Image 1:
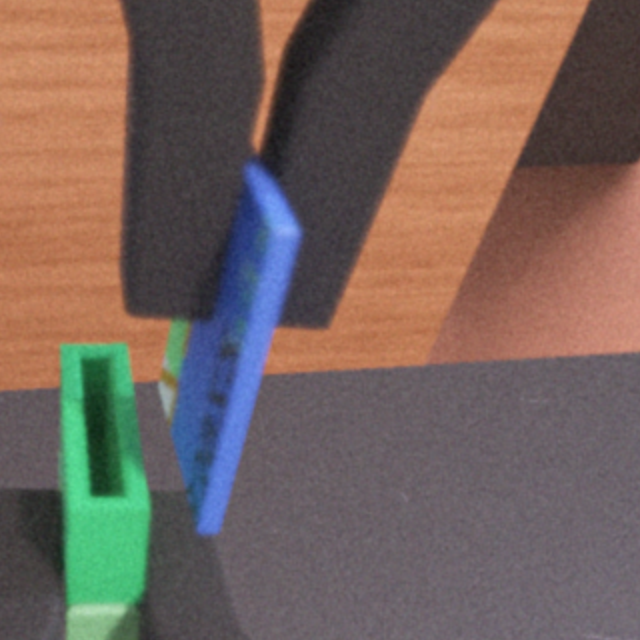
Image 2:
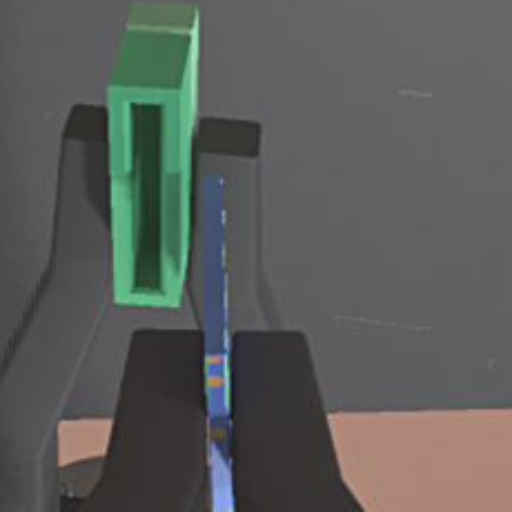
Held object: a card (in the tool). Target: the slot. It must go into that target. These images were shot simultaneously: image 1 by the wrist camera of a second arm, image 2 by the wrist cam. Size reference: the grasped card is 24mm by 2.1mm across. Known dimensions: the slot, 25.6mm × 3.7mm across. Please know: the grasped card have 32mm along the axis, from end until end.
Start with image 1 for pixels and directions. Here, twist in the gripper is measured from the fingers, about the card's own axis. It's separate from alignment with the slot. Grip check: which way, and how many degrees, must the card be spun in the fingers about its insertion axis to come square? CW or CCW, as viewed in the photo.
CW 4°
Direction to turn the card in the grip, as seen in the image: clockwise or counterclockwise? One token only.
clockwise
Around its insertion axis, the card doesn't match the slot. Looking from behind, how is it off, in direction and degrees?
Counter-clockwise by 4°
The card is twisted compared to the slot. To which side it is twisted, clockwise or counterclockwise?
Counterclockwise
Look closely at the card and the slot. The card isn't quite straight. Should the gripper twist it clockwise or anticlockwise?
clockwise
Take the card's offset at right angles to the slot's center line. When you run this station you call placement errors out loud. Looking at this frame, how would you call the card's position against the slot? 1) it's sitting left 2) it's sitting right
2
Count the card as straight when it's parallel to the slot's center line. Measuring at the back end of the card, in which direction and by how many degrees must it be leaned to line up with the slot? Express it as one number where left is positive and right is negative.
+5°
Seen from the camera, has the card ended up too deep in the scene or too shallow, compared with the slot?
Too shallow
